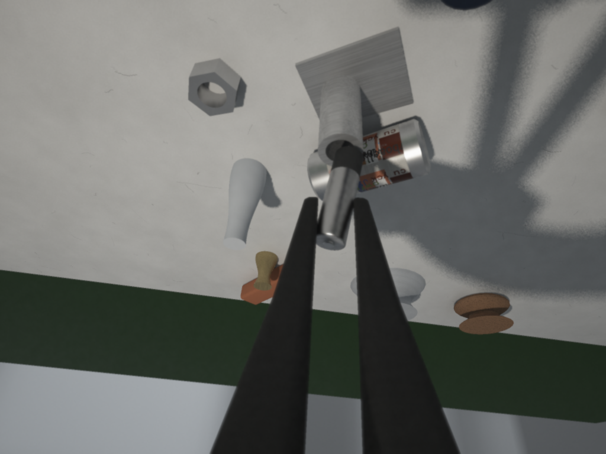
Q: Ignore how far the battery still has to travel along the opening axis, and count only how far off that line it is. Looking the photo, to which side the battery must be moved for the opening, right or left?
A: Left
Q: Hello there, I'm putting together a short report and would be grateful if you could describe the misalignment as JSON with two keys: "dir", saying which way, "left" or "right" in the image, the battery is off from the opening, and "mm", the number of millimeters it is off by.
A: {"dir": "right", "mm": 4.4}
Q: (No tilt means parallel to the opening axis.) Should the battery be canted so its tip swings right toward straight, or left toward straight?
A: Left
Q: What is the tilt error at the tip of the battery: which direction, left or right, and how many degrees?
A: Right, 11°
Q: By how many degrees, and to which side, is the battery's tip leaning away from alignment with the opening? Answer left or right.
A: 11 degrees, right
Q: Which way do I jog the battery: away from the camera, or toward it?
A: toward
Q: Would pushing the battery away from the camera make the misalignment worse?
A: Yes
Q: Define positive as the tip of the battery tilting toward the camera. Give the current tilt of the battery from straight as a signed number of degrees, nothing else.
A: 4
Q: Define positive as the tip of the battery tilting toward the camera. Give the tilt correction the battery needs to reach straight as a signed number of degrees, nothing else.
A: -4
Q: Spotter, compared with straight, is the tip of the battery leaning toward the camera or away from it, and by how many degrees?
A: Toward the camera, 4°
